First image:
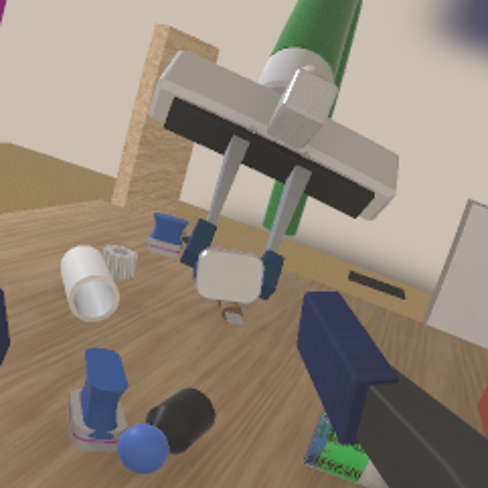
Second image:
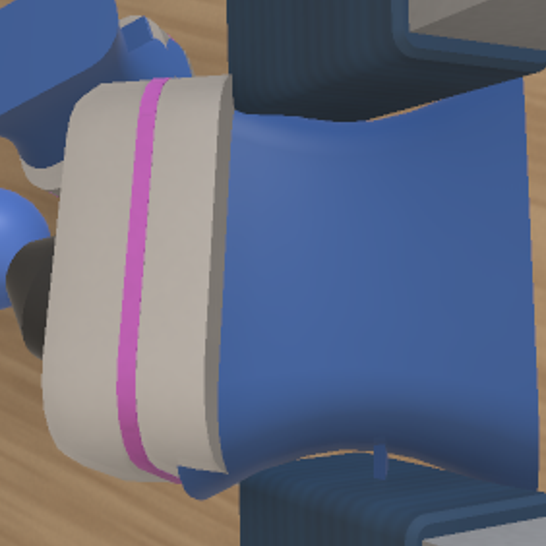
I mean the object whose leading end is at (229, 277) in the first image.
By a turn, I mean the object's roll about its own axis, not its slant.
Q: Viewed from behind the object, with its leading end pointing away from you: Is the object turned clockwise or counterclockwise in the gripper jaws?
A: Clockwise

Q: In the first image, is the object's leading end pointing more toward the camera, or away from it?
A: Toward

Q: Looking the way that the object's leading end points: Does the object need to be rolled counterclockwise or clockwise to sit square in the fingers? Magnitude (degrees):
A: Counterclockwise, 18 degrees
